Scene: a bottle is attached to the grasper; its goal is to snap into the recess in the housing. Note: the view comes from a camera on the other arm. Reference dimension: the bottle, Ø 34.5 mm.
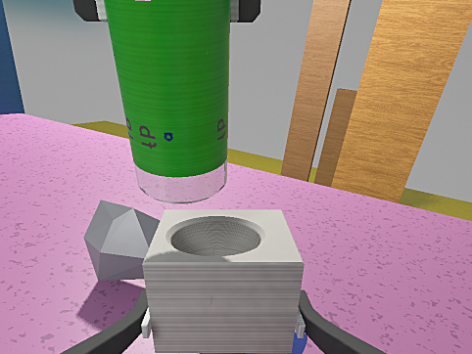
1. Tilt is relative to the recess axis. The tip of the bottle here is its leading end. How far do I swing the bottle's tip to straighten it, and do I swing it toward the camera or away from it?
13°, toward the camera
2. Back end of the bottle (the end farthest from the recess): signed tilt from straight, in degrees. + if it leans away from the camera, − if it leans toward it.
-13°
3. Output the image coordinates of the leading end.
[182, 183]
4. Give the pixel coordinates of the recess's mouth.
[215, 233]
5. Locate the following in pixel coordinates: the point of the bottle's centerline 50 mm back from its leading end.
[169, 22]
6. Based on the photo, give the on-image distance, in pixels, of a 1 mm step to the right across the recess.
2.3
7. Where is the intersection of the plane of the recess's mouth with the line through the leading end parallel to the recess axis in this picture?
[186, 233]
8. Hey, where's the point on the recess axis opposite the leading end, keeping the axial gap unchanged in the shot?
[215, 183]
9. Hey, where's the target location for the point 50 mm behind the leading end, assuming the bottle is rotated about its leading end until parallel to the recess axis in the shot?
[172, 21]
